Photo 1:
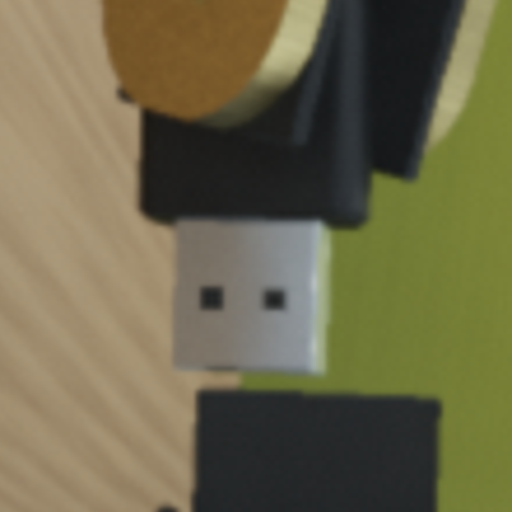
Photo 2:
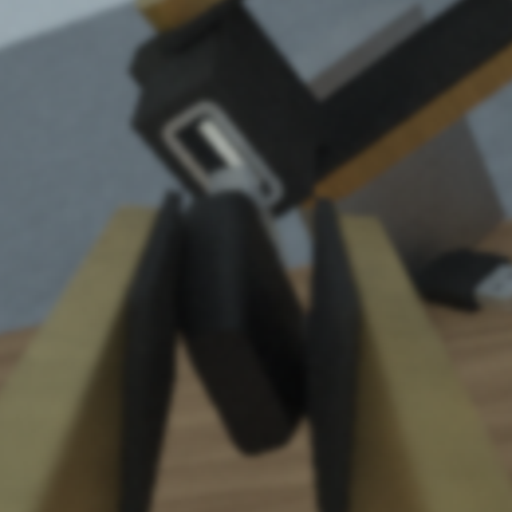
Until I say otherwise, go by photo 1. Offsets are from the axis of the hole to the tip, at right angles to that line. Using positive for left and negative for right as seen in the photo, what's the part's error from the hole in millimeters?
+5.8 mm

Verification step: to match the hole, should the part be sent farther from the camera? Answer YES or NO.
NO

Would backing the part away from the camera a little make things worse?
Yes

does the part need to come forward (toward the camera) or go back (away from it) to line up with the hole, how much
forward, 0.9 mm
